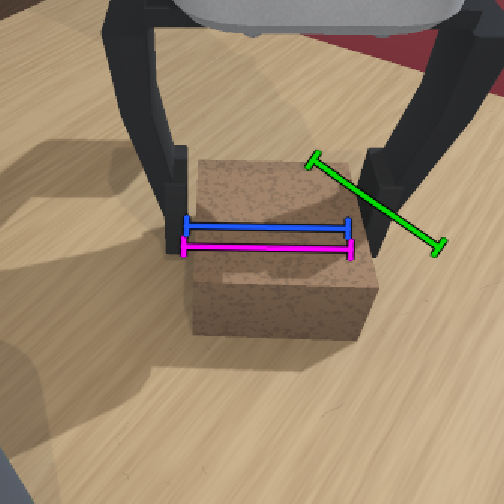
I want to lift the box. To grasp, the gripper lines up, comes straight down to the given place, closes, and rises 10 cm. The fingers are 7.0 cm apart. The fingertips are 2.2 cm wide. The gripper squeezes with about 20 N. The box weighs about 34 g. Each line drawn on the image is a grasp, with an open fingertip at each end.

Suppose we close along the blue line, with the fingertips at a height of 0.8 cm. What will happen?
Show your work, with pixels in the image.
Open fingertips: (186, 225) and (348, 228)
Way in: clear.
The fingers overlap it by 2.3 cm from their tips.
Width at the pads: 6.2 cm
Once gripped, the pads press on it head-on.
Weight: about 34 g
Center of mass: (273, 245), 1.9 cm horizontally from the middle of where it's gripped
The pads can hold that.
Answer: It's held firmly, and lifts cleanly.
